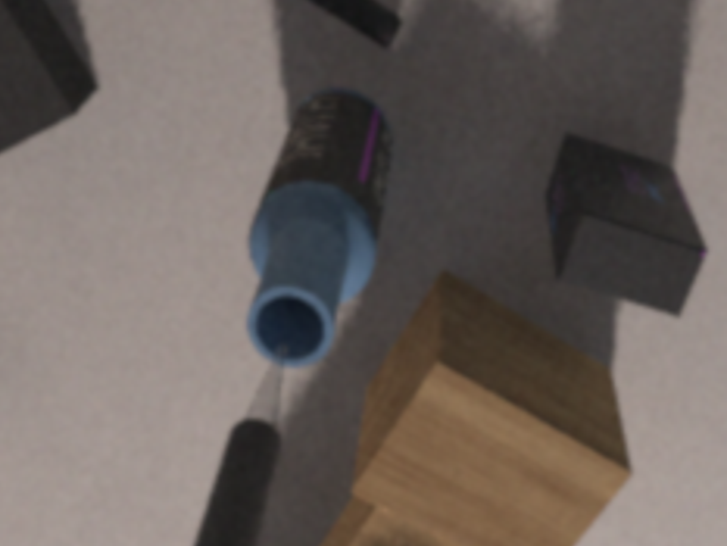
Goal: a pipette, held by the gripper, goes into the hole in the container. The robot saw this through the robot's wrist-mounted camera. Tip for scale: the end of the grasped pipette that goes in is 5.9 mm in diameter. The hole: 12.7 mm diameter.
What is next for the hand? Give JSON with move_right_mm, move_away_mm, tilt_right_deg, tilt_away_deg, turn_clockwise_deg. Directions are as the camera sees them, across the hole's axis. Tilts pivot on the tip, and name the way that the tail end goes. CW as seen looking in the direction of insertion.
{"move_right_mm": 0.5, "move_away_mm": -0.1, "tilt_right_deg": 0, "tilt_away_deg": 0, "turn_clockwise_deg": 0}
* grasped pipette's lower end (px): (281, 346)
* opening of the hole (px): (290, 328)
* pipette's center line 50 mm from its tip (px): (240, 494)
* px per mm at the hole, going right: 5.7
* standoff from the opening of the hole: 8.0 mm
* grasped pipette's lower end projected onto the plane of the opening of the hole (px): (287, 328)
